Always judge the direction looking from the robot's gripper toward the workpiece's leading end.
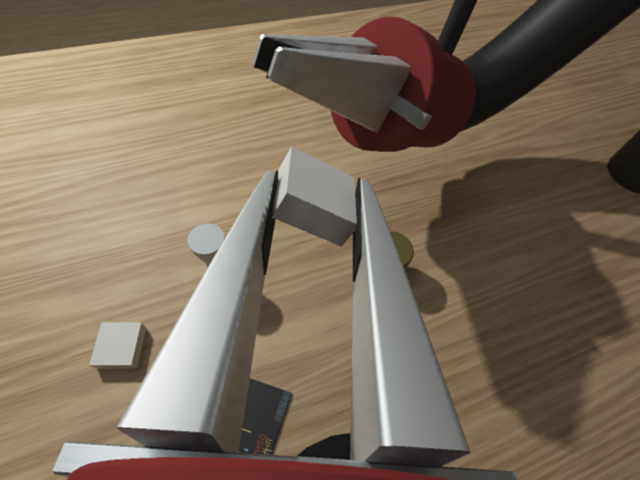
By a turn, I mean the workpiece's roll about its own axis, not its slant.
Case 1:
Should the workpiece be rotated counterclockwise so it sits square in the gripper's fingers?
yes
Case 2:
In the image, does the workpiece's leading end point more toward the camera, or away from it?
away
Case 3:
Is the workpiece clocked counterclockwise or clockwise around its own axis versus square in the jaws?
clockwise
